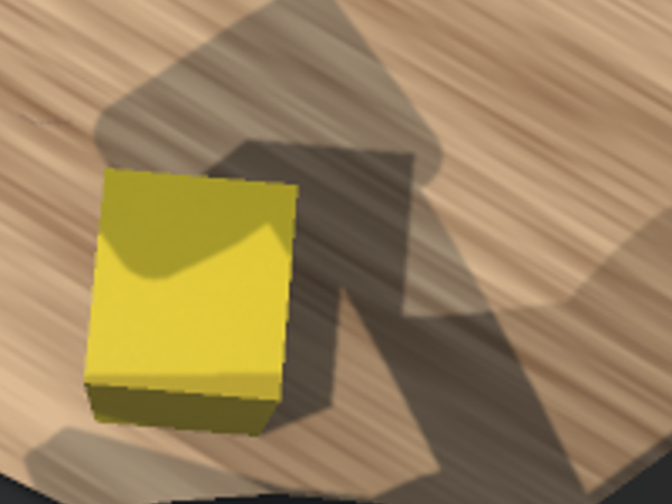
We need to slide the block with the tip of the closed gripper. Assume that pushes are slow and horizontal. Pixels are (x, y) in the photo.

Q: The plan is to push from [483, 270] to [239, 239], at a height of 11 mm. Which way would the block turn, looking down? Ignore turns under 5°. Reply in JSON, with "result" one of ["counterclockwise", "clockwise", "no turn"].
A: {"result": "counterclockwise"}
